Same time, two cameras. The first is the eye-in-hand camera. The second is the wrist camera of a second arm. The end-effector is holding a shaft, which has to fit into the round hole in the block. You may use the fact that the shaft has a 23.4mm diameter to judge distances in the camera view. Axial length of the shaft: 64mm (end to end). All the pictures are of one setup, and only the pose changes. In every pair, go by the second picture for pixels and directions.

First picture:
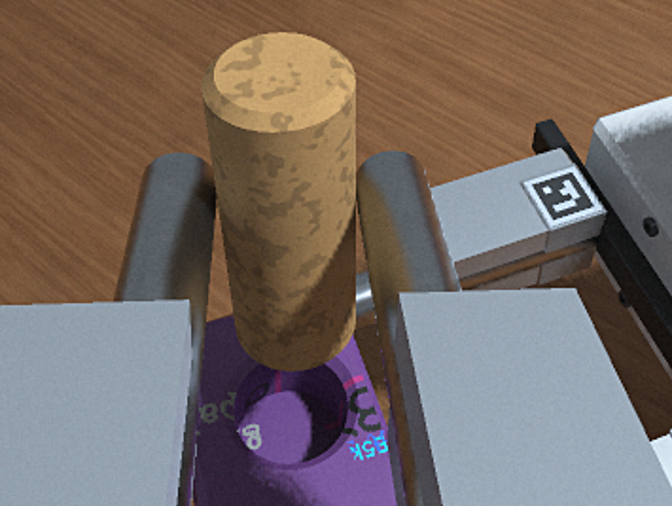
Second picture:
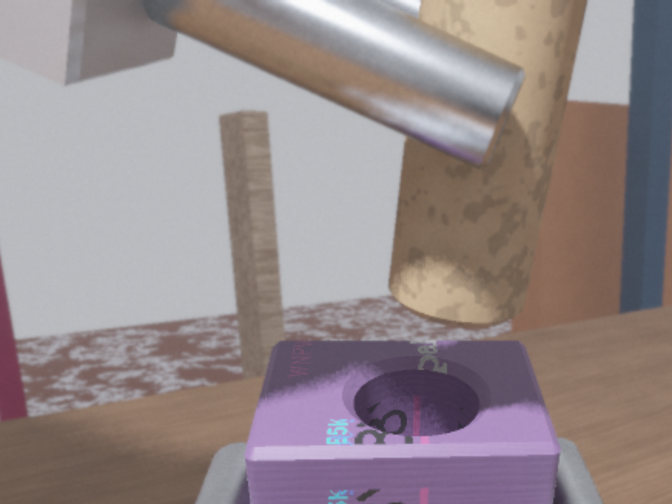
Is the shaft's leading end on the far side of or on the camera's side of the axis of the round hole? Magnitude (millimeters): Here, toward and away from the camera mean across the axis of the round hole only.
1.8 mm to the camera's side

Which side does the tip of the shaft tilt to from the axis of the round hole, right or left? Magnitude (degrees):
5.8° left

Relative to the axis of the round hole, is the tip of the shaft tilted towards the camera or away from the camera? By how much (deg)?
2.8° towards
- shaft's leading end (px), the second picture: [455, 303]
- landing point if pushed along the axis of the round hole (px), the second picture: [450, 399]
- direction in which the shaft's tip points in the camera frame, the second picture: [-0.16, 0.87, 0.46]

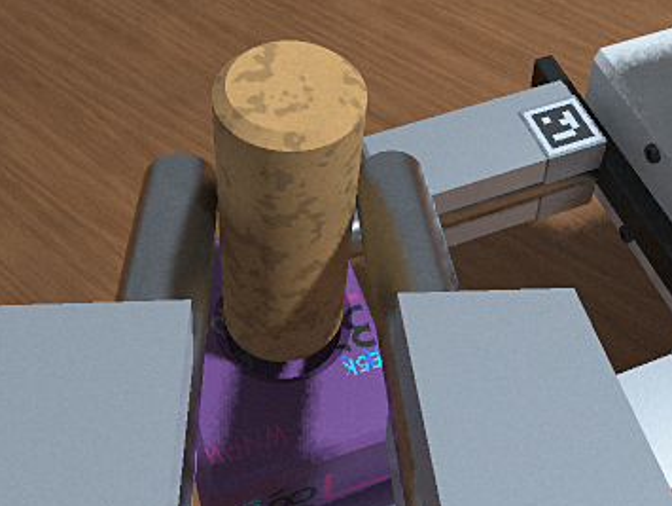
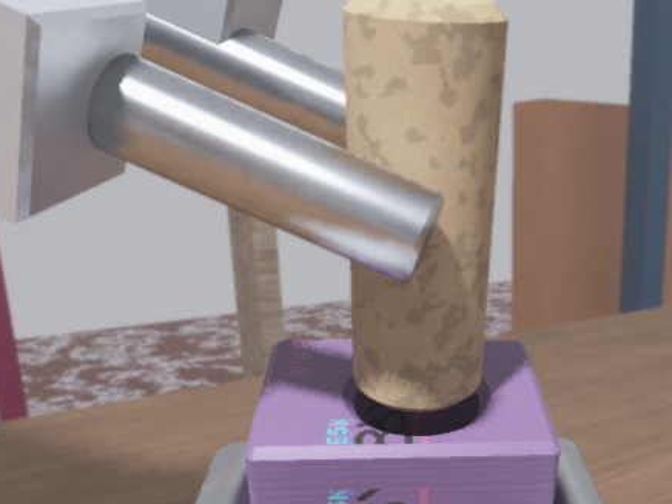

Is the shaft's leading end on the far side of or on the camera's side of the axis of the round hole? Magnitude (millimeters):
0.0 mm

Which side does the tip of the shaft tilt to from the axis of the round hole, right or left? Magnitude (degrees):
0.0°

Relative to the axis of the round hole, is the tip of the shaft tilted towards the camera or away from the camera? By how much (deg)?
0.0°
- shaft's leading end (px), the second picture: [417, 382]
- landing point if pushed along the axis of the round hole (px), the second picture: [417, 392]
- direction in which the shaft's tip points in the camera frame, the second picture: [-0.06, 0.86, 0.51]

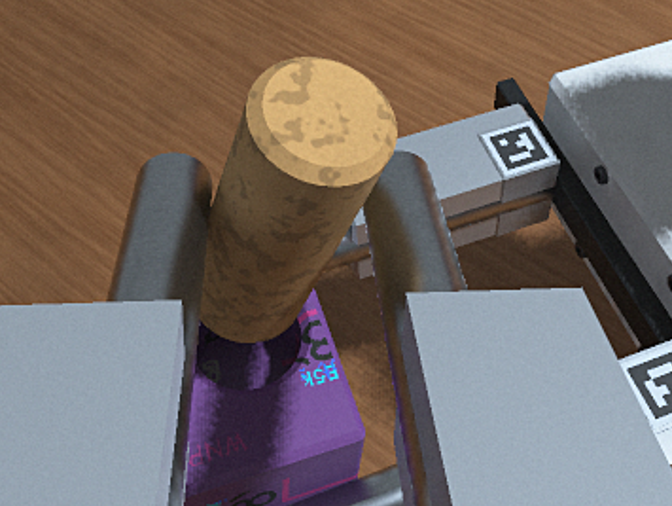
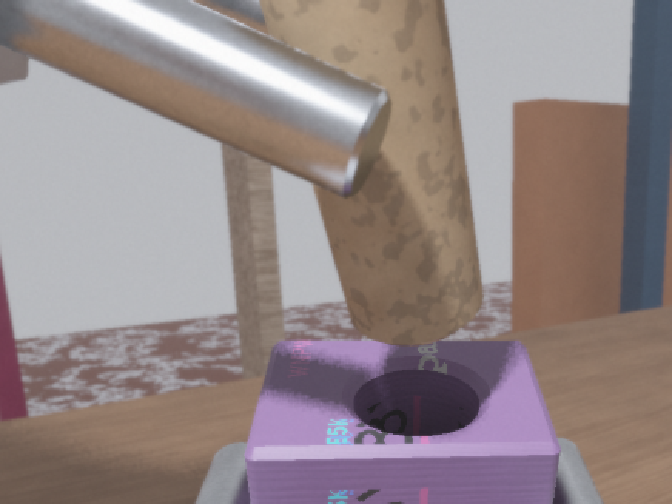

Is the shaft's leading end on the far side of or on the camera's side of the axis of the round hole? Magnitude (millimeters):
0.1 mm to the far side

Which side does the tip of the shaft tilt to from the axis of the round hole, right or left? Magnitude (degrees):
10.6° right

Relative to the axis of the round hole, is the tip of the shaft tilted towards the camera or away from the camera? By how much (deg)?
9.8° away
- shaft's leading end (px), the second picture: [418, 311]
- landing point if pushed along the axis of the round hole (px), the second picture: [416, 392]
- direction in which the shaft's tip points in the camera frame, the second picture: [0.12, 0.75, 0.65]

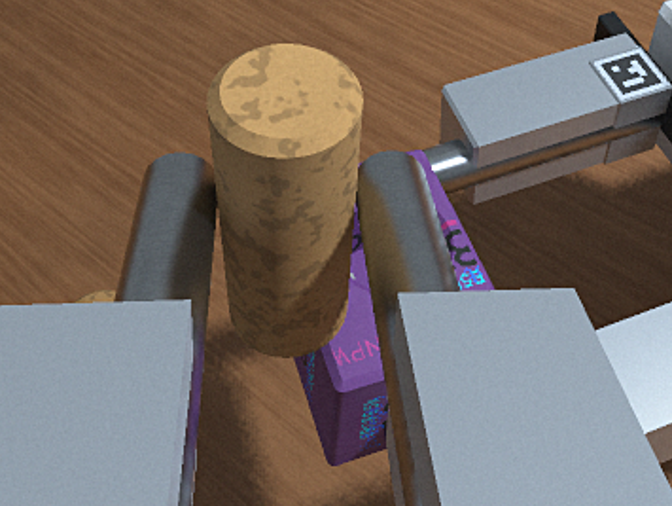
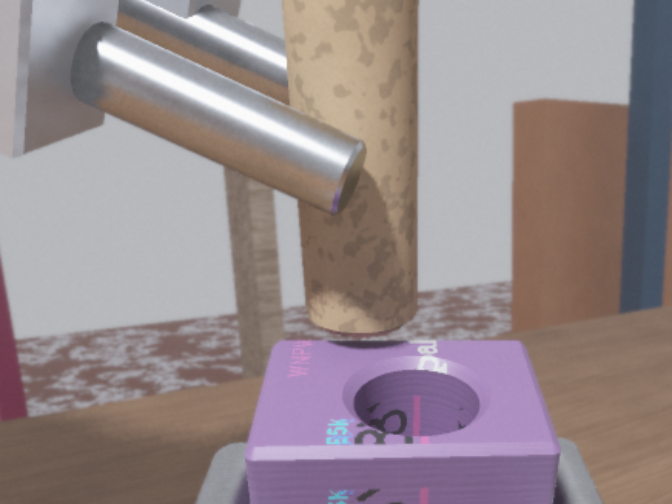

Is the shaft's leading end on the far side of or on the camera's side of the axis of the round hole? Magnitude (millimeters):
26.1 mm to the far side

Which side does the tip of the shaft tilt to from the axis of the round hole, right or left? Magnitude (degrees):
0.8° right

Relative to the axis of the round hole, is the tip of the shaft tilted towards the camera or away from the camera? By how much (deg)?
1.4° towards
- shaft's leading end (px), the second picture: [362, 317]
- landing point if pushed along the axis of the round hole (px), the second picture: [362, 327]
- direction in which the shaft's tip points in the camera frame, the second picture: [-0.04, 0.87, 0.49]

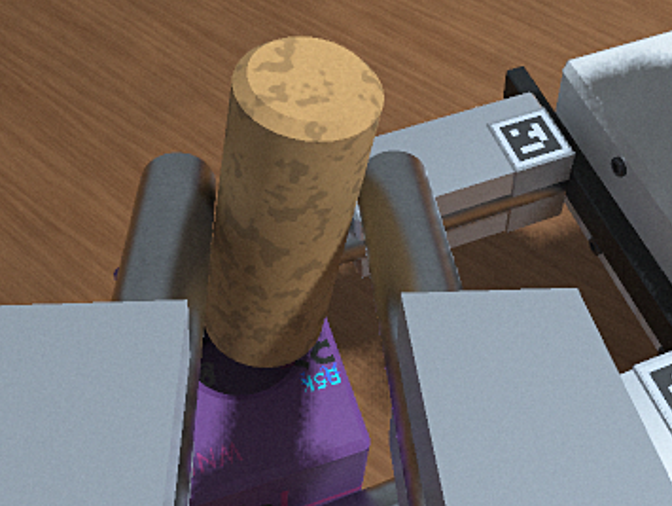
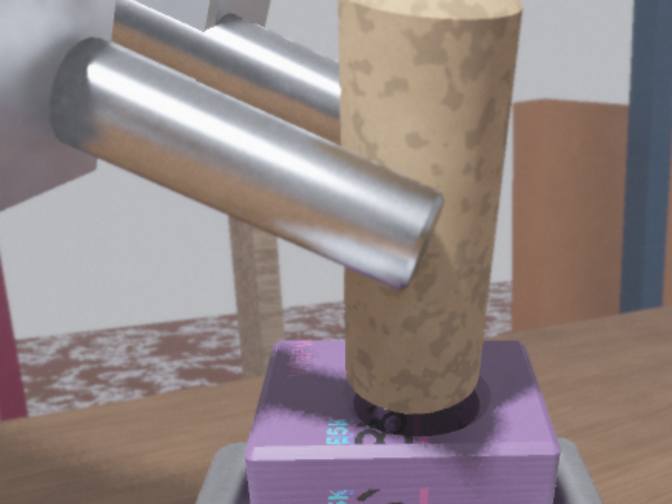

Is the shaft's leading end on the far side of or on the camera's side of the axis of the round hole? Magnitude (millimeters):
3.9 mm to the camera's side

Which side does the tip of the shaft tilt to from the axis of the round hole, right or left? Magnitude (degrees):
1.4° left

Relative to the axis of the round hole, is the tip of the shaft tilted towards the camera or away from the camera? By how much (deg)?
6.9° away
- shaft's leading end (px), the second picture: [412, 378]
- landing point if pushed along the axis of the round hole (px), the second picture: [411, 404]
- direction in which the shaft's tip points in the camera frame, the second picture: [-0.09, 0.79, 0.61]
